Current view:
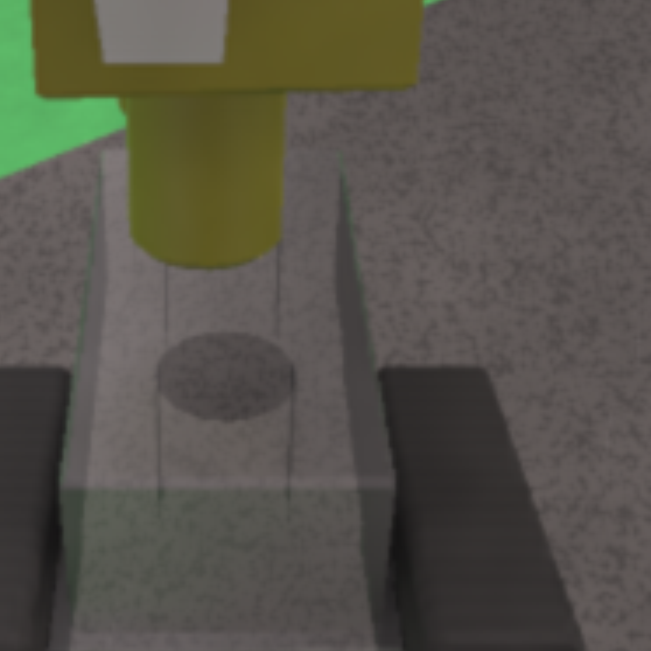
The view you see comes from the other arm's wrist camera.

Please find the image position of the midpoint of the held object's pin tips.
[191, 169]

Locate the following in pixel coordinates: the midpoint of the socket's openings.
[223, 286]

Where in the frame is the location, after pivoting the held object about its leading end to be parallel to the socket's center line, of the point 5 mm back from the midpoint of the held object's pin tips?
[191, 93]

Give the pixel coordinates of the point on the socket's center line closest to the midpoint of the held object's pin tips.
[225, 121]

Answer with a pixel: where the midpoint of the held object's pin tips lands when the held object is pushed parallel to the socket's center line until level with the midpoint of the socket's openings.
[192, 340]

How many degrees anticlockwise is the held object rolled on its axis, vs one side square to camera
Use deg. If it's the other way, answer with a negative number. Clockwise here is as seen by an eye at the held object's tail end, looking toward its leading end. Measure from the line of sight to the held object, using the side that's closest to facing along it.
5

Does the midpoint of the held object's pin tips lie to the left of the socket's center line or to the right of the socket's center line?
Left

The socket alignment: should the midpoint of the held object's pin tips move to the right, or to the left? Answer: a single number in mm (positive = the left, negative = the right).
-2

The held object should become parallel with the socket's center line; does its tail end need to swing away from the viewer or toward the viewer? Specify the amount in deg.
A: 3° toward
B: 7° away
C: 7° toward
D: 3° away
C

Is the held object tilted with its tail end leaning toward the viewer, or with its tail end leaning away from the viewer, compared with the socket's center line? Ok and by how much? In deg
7° away

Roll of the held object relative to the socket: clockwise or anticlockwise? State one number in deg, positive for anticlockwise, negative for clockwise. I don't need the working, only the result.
5

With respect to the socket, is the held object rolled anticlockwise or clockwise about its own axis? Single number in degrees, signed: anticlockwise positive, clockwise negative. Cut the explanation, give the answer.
5

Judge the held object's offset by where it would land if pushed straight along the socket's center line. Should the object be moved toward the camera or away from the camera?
away from the camera

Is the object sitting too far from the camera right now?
No
